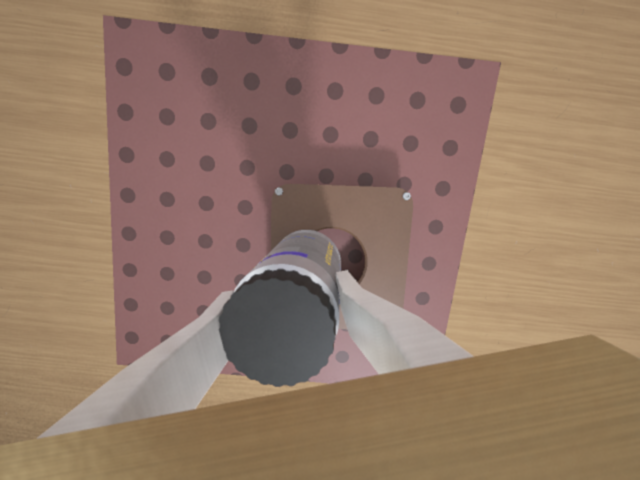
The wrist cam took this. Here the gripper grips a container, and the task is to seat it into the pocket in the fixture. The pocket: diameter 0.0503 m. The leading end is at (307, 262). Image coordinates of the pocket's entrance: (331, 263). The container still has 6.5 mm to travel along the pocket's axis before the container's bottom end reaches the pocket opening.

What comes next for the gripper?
Tilt the container's rear end 5° to the right, pivoting on its leading end. Shift the container 17 mm to the right and 2 mm away from the viewer. Then slide it straight in.

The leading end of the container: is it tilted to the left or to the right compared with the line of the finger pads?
Right

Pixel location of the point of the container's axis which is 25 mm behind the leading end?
(302, 273)

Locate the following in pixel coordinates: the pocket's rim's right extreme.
(365, 263)

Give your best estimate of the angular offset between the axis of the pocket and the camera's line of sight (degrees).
16

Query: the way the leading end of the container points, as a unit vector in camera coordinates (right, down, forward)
[0.07, -0.21, 0.97]

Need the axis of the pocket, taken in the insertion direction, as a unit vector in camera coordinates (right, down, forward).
[0.00, -0.20, 0.98]

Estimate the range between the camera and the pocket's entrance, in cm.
21.2 cm

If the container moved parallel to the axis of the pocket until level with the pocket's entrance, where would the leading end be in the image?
(307, 259)

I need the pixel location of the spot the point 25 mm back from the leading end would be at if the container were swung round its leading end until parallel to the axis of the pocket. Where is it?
(305, 272)
